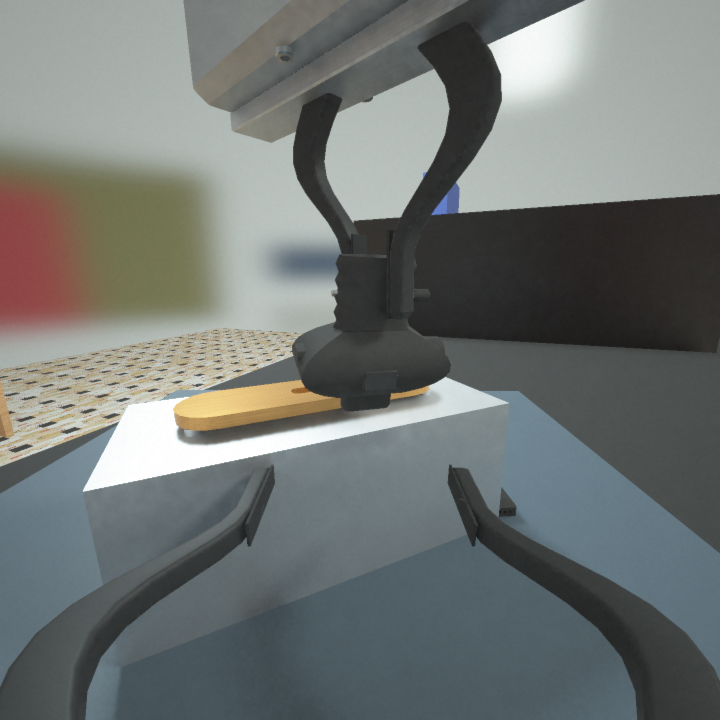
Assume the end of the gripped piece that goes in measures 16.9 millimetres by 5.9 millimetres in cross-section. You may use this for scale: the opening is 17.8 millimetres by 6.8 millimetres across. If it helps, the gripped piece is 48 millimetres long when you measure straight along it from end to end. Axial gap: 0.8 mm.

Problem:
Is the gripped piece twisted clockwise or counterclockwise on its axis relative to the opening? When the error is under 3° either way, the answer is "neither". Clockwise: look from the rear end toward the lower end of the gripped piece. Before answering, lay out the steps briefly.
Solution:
Across its lower end, its midline runs from (341,407) to (387,403)
Matched to the opening, that would run from (342,409) to (386,402)
So it's rolled about 7° clockwise
So: Clockwise
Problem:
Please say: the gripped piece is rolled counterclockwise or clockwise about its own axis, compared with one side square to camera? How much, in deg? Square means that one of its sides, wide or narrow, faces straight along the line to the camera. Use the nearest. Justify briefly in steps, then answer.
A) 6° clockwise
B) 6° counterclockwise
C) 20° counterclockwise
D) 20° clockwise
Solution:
Across its lower end, its midline runs from (341,407) to (387,403)
Square to the camera, that would run from (341,403) to (389,407)
So it's rolled about 20° counterclockwise
So: C
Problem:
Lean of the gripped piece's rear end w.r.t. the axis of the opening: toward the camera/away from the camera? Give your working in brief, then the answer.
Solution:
If it were straight, the gripped piece would be seen about 69° from end-on
It's seen about 60° from end-on
Its rear end leans 69 - 60 = 9° toward the camera, so its lower end points away from the camera
So: Toward
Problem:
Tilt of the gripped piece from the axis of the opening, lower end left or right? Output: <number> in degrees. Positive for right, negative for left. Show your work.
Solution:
Lower end at (365,405)
30 mm back along its center line: (372,318)
If it were straight, that would be at (364,315)
The difference has a component of 6.6 px right
At about 3.24 px/mm, that's 6.6 / 3.24 = 2.0 mm
Its rear end leans asin(2.0 / 30) = 4° that way, so its lower end points left
So: -4
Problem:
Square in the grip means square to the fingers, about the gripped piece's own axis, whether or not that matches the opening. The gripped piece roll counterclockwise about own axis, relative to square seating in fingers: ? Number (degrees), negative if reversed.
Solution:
-30
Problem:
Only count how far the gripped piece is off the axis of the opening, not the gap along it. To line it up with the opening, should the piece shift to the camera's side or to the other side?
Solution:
the other side
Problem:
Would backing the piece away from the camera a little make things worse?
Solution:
No
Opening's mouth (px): (313,388)
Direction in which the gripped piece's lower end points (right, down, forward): [-0.07, 0.92, 0.38]
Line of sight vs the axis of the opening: 72°
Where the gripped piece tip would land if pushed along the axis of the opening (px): (365,407)
